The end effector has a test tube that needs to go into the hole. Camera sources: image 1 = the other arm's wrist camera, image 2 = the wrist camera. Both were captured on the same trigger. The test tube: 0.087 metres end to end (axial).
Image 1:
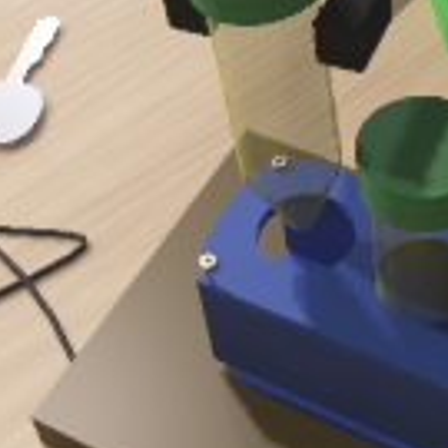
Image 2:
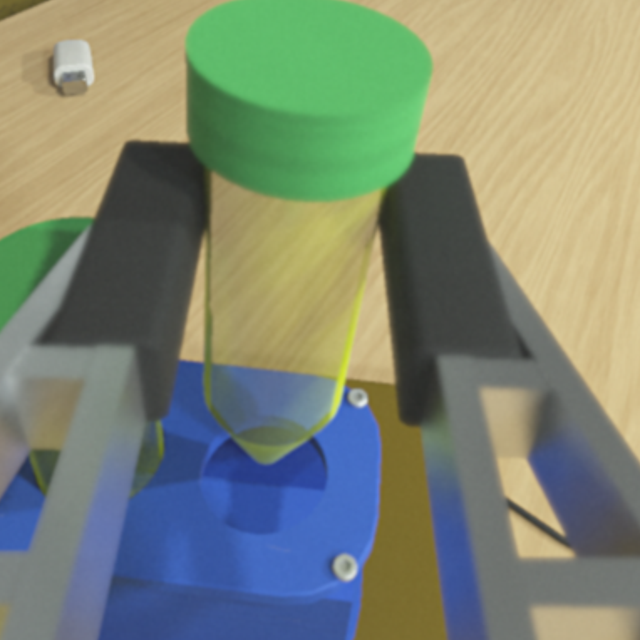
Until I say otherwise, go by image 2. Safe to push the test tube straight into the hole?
Not yet. Swing the test tube's upper end 3° left, pivoting on its tip. Move the test tube 1.1 mm closer to the camera. Then slide it straight in.
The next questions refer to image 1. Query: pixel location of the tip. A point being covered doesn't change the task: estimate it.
(302, 221)
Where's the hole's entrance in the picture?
(306, 232)
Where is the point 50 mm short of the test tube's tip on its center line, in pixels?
(274, 71)
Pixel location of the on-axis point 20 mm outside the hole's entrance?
(299, 180)
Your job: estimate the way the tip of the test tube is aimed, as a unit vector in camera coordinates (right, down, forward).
[0.11, 0.72, 0.68]
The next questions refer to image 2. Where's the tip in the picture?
(265, 449)
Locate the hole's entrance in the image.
(264, 470)
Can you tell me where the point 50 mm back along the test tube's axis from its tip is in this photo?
(286, 267)
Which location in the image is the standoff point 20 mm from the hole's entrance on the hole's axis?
(265, 408)
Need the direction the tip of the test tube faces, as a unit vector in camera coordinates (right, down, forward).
[-0.12, 0.78, 0.61]
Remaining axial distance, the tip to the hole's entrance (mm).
5.6 mm
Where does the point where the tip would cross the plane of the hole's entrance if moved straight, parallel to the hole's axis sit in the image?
(265, 465)
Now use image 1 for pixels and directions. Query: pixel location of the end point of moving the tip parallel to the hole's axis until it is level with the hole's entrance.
(304, 235)
